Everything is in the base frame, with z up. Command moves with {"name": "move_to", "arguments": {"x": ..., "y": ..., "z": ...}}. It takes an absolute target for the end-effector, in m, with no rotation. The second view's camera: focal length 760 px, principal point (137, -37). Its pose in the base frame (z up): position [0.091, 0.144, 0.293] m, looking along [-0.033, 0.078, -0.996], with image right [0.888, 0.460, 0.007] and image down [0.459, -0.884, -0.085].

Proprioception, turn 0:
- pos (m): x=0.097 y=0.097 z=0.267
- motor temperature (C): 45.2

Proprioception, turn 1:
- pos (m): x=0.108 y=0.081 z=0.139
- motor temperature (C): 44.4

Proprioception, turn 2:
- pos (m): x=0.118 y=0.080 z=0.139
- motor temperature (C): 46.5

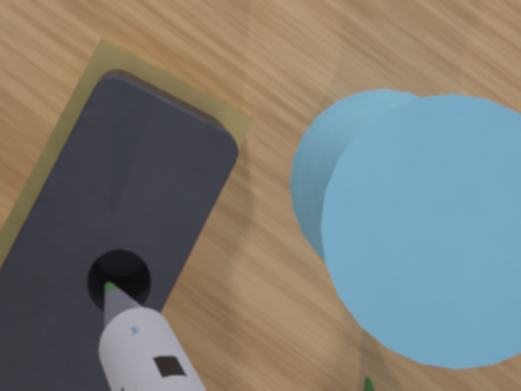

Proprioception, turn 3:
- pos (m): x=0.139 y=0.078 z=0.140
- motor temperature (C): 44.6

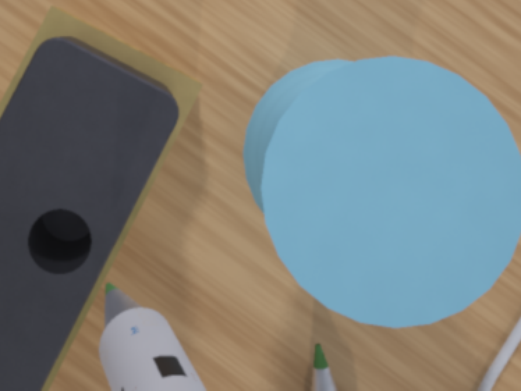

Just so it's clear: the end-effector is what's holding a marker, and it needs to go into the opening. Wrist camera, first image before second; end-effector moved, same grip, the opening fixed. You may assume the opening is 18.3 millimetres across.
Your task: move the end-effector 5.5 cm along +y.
{"name": "move_to", "arguments": {"x": 0.139, "y": 0.133, "z": 0.140}}
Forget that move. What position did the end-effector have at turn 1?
x=0.108 y=0.081 z=0.139
